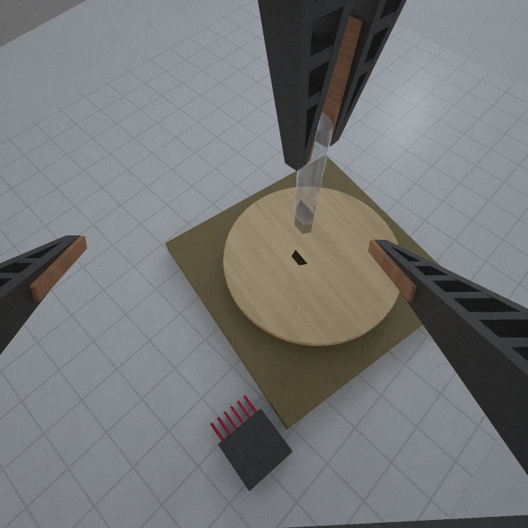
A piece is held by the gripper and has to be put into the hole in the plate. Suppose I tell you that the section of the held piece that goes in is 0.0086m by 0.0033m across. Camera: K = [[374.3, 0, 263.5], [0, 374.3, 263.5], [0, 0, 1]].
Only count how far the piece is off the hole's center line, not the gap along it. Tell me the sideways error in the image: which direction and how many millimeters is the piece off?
Left, 0.9 mm

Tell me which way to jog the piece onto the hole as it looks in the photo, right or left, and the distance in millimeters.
Right, 0.9 millimeters

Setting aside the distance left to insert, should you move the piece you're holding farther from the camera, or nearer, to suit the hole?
Nearer

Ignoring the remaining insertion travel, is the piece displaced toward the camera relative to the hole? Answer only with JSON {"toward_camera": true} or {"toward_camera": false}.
{"toward_camera": false}

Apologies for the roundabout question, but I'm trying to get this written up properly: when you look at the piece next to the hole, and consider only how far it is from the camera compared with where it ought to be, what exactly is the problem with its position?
It's too far from the camera
